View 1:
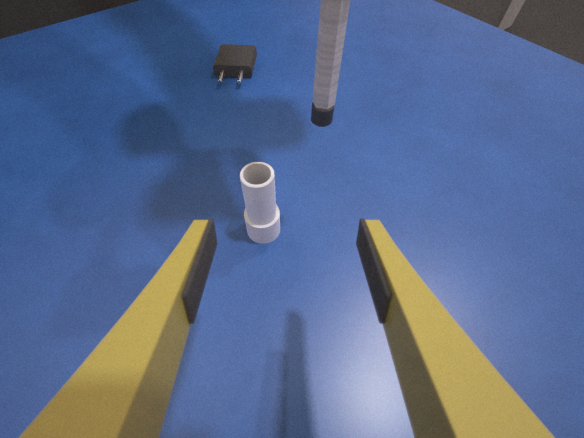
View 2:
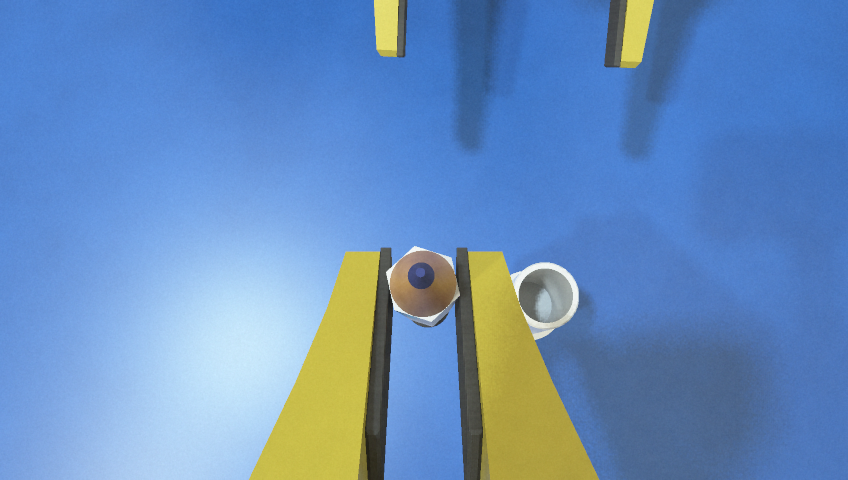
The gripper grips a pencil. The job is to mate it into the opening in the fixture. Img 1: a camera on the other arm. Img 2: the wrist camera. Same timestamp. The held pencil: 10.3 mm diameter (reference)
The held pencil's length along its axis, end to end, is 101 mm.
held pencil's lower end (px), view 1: [321, 121]
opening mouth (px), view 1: [257, 173]
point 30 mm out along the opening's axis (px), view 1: [251, 130]
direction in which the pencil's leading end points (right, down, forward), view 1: [-0.01, 0.60, 0.80]
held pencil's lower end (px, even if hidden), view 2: [428, 306]
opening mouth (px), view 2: [545, 295]
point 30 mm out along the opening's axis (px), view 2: [565, 284]
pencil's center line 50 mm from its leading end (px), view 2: [425, 295]
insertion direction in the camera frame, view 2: [0.00, 0.16, 0.99]
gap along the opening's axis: 29.5 mm
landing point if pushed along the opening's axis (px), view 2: [427, 313]
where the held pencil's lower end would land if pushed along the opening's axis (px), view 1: [316, 164]
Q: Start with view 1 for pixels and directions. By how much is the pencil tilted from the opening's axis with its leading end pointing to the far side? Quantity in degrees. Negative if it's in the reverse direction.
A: -2.2
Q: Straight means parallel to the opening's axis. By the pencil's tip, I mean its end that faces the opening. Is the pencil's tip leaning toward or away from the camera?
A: It's leaning toward the camera.
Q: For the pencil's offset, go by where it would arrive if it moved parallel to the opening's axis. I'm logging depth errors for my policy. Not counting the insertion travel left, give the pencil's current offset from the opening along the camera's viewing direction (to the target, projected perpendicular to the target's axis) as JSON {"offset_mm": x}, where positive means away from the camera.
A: {"offset_mm": 6.8}
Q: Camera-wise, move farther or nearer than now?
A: Nearer
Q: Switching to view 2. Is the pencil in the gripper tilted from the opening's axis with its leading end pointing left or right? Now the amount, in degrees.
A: right, 0.8°
